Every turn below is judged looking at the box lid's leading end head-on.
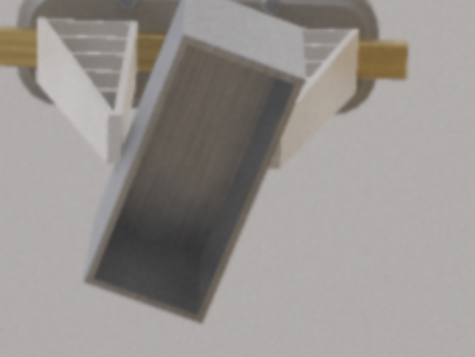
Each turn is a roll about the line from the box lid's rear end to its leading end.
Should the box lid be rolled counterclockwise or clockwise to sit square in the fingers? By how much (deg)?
Counterclockwise, 19°

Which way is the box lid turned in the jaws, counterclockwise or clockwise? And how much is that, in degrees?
Clockwise, 19°
